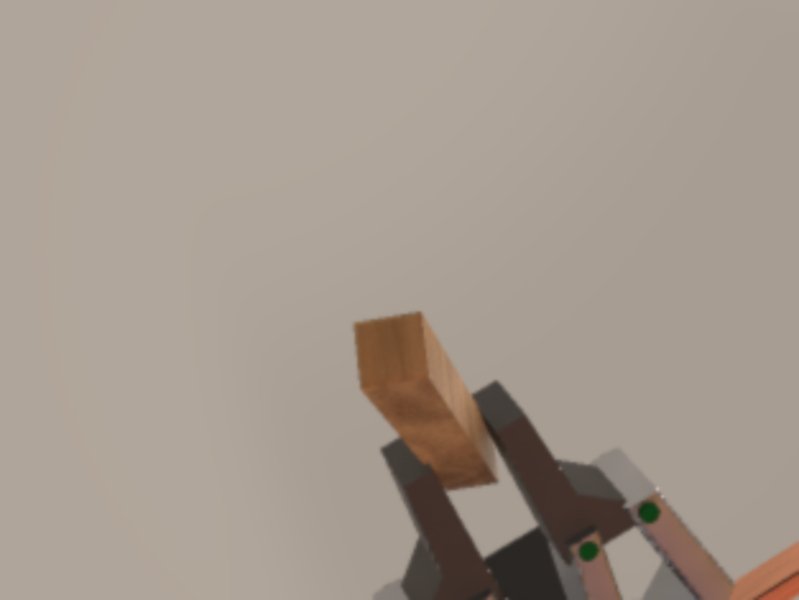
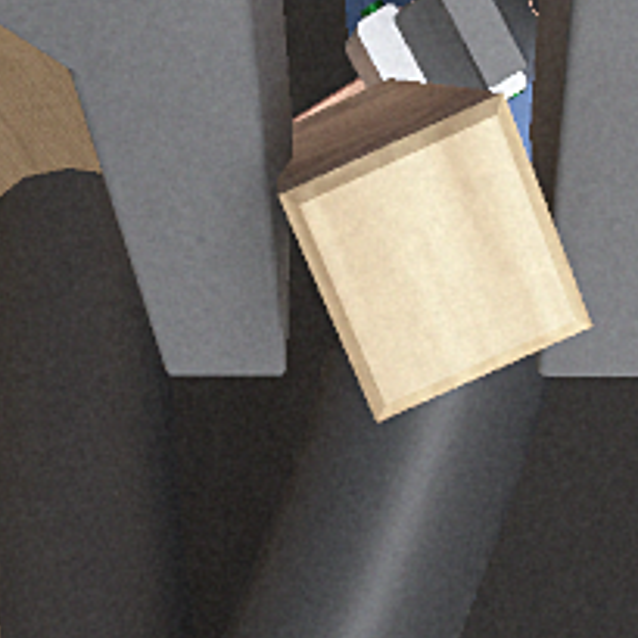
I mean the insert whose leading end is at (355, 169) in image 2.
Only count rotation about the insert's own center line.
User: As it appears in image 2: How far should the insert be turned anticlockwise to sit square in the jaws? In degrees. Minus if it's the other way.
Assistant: -23
